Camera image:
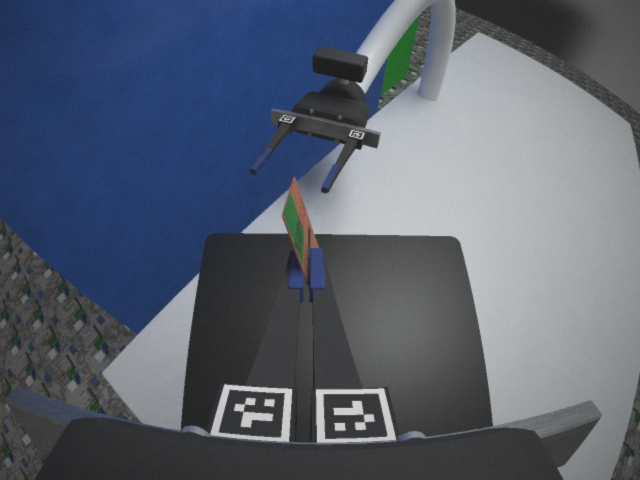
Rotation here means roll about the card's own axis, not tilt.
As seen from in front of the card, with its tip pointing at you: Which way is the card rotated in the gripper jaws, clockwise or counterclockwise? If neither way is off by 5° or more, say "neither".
Clockwise
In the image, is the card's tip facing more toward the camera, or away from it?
Away
